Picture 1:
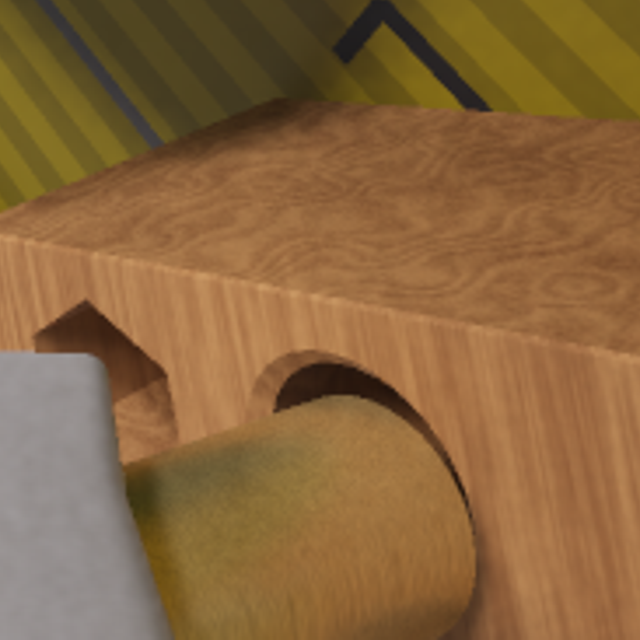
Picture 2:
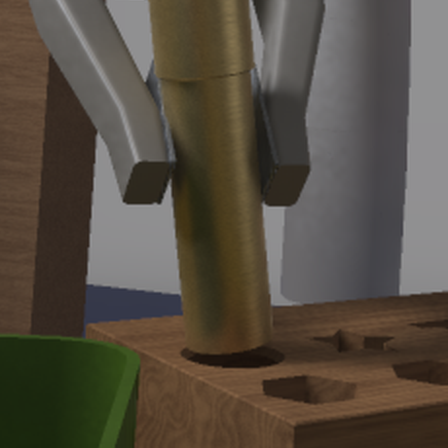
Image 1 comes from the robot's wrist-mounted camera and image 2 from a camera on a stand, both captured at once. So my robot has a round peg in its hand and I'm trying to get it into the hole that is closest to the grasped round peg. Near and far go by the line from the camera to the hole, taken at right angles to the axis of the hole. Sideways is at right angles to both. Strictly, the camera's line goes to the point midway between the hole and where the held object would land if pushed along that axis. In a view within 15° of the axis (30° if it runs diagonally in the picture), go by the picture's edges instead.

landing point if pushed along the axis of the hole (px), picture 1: (387, 503)
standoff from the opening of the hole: 2.9 mm
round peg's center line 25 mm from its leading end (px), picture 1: (185, 594)
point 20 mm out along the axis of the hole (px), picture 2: (238, 272)
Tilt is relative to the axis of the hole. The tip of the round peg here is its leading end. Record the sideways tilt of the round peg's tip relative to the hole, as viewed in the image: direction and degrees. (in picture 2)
Right, 8.9°
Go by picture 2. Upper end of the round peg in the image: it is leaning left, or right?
left
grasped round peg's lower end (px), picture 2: (229, 339)
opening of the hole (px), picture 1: (352, 482)
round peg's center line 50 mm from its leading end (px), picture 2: (211, 137)
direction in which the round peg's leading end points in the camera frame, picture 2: [0.07, 0.99, 0.11]
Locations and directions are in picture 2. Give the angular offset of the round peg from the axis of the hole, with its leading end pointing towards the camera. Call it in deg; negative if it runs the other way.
-4.3
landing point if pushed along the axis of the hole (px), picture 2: (229, 351)
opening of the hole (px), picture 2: (233, 354)
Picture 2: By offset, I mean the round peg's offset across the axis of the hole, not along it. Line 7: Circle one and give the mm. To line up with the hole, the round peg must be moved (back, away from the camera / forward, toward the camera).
Forward, toward the camera, 3.6 mm
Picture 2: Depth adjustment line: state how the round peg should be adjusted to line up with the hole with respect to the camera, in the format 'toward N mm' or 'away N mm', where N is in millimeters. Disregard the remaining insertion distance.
toward 3.6 mm
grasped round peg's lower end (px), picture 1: (368, 516)
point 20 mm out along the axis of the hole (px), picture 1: (214, 576)
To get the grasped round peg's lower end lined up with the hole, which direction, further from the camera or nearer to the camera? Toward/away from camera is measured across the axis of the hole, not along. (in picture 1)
further
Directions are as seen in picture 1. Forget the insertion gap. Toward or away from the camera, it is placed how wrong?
Too much toward the camera
